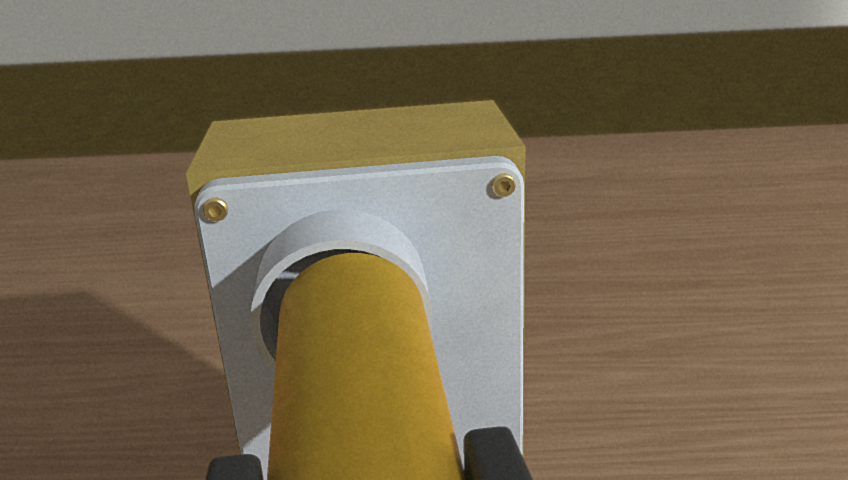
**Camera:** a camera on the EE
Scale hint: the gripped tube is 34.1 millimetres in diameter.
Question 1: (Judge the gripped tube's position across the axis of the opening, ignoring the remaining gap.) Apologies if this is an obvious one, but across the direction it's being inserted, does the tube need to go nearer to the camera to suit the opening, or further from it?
further
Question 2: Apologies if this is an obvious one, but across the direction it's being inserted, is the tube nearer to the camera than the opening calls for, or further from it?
nearer
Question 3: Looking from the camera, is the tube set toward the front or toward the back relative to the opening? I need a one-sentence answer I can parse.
It is set toward the front.
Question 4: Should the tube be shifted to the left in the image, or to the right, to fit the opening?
It should be shifted to the left.
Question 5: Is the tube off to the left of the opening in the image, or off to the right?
It's off to the right.
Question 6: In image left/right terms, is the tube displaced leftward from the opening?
No
